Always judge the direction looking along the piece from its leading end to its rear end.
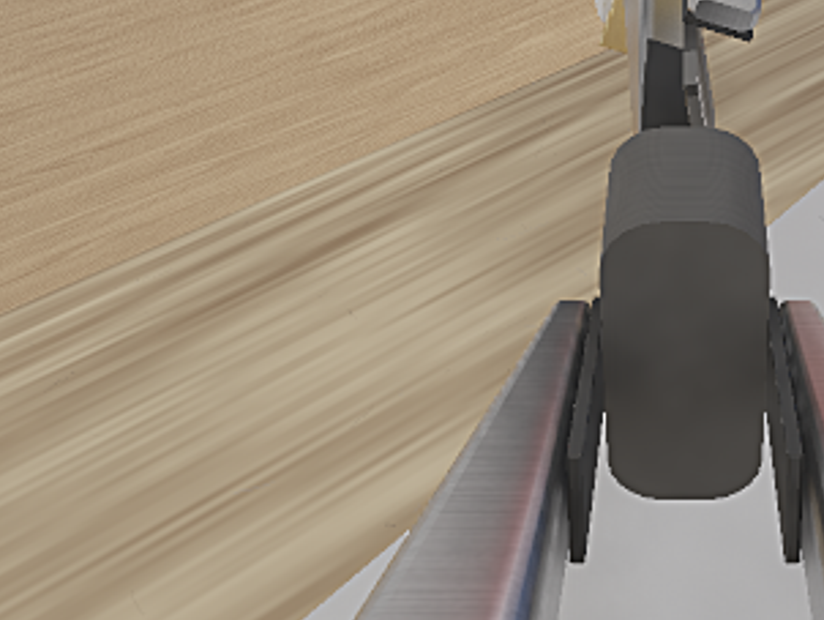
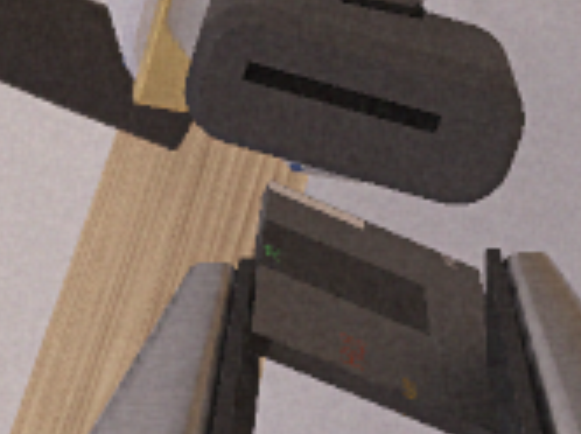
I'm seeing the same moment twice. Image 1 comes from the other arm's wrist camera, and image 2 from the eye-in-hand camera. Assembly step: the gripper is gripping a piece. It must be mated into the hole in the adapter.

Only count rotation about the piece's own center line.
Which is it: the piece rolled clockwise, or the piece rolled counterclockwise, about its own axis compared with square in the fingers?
counterclockwise
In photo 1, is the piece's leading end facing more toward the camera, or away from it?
toward
